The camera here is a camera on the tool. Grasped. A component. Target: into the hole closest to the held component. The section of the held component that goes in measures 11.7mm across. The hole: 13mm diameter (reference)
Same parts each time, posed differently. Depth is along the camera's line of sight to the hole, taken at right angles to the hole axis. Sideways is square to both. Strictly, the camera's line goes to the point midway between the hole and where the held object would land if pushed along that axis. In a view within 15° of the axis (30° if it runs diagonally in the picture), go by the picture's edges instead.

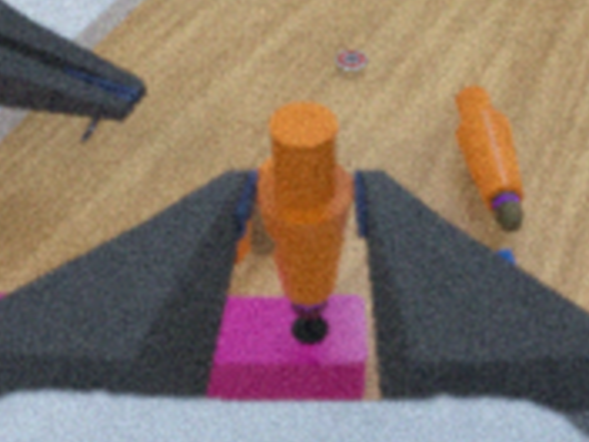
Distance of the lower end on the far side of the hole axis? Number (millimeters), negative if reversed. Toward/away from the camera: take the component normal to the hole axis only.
0.0
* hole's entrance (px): (309, 328)
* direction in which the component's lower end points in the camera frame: [0.00, 0.71, 0.71]
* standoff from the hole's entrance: 10.5 mm

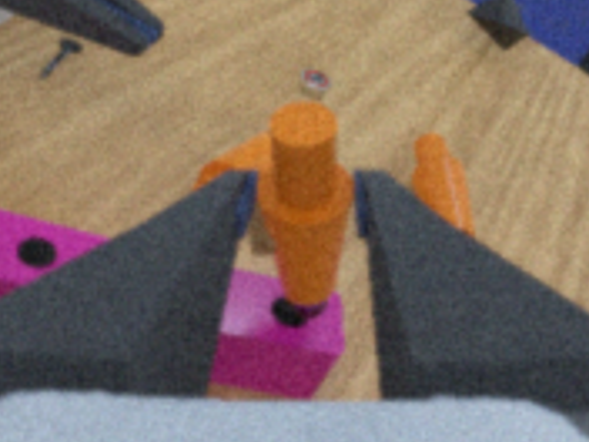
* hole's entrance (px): (289, 312)
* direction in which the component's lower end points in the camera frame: [0.00, 0.71, 0.71]
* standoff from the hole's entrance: 2.8 mm

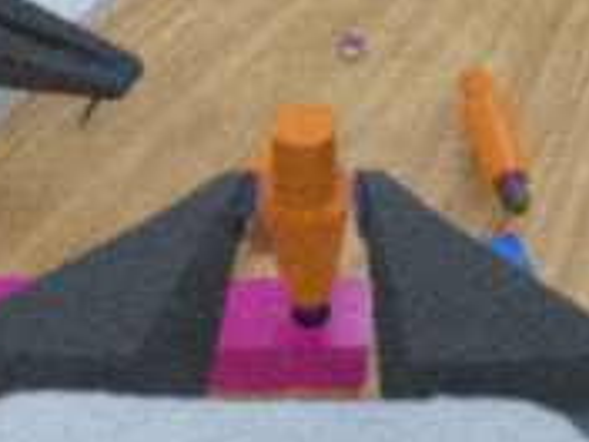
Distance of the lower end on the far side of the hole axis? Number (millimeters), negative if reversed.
-0.2
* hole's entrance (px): (311, 311)
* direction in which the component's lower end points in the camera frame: [0.00, 0.71, 0.71]
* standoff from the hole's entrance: 0.5 mm

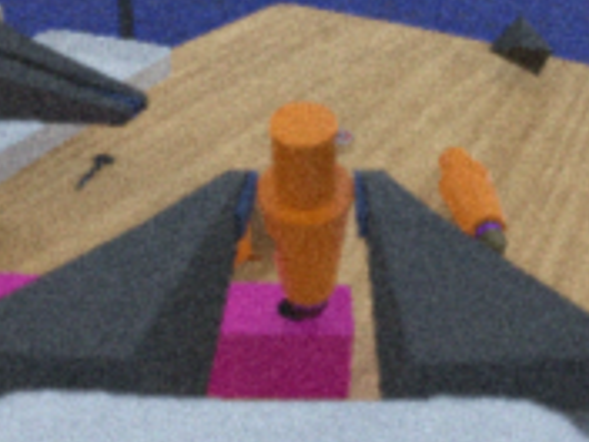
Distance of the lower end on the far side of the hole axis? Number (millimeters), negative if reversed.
-3.5
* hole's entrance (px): (296, 308)
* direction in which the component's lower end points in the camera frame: [0.00, 0.71, 0.71]
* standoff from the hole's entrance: 1.9 mm

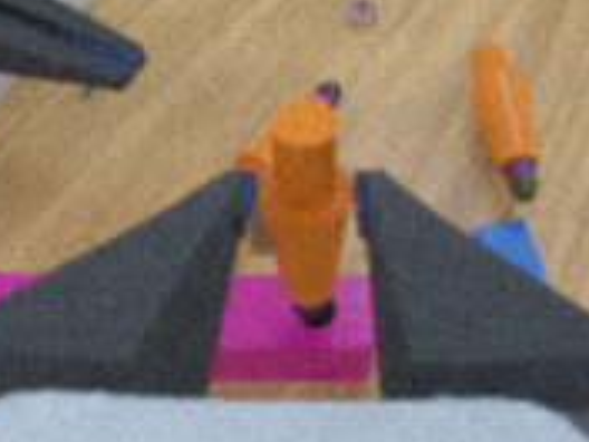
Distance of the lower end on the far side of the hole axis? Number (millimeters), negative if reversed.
-1.4
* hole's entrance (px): (316, 310)
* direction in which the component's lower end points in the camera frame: [0.00, 0.71, 0.71]
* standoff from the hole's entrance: 2.8 mm

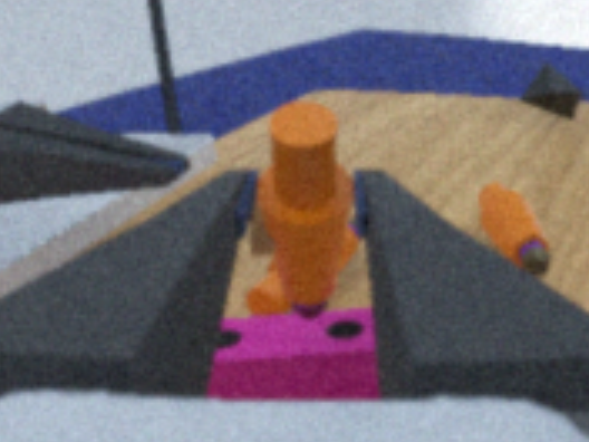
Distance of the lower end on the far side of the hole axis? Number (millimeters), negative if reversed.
-4.7
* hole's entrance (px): (344, 329)
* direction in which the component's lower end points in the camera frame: [0.00, 0.71, 0.71]
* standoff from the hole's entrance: 11.4 mm

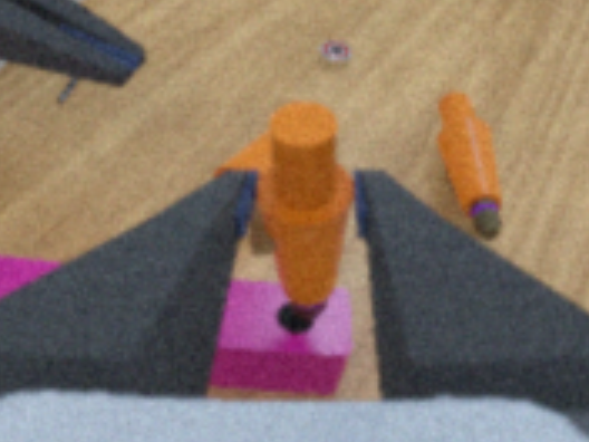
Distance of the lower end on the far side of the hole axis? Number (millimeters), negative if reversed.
-1.6
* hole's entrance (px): (295, 317)
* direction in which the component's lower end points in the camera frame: [0.00, 0.71, 0.71]
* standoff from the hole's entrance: 8.0 mm

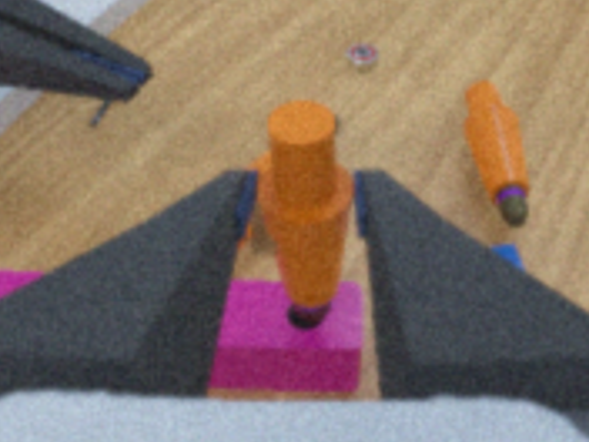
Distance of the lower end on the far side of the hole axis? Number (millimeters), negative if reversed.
-3.5
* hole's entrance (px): (305, 314)
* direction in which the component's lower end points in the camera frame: [0.02, 0.72, 0.69]
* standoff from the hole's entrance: 5.4 mm
